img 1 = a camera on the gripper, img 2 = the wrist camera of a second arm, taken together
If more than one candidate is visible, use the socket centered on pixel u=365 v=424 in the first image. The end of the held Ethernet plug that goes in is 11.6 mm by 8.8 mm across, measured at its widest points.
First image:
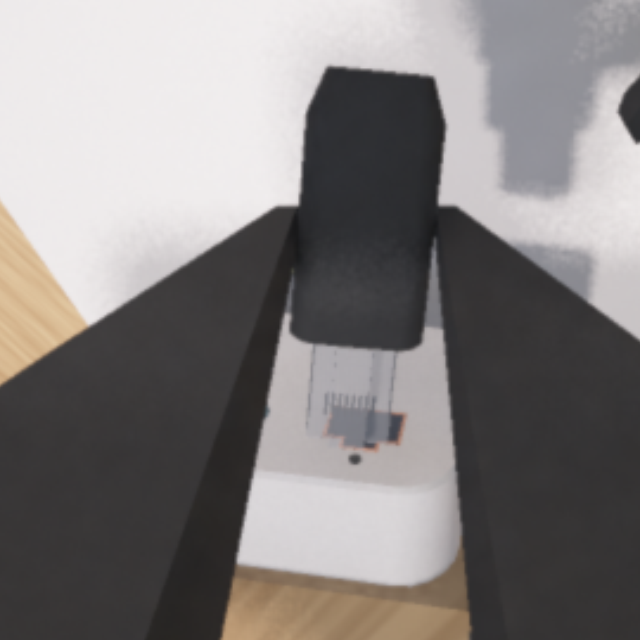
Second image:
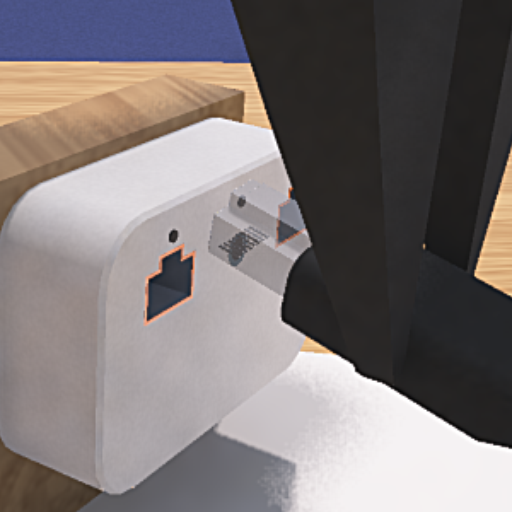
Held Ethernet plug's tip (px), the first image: (347, 430)
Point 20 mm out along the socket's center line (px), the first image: (363, 322)
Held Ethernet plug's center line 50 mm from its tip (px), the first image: (379, 82)
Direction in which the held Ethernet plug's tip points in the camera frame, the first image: [-0.10, 0.97, 0.21]
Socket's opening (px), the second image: (170, 287)
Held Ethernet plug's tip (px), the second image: (235, 216)
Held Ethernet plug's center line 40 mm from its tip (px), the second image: (478, 357)
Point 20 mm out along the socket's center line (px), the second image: (284, 324)
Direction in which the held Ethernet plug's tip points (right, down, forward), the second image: [-0.78, -0.45, 0.45]
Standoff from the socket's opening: 10.8 mm
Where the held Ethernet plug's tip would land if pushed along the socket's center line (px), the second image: (172, 199)
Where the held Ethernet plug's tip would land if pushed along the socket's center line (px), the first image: (348, 487)
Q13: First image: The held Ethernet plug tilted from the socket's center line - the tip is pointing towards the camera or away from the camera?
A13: Towards
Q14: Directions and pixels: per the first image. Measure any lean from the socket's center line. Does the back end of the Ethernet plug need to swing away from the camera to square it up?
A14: No
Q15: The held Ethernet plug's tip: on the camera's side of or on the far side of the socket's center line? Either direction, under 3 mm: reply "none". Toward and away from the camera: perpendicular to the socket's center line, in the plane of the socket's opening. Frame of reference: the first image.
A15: Camera's side
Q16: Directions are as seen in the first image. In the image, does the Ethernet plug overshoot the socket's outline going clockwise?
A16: No.
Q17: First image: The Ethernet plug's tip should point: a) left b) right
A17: b
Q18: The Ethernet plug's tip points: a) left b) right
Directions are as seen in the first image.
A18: a
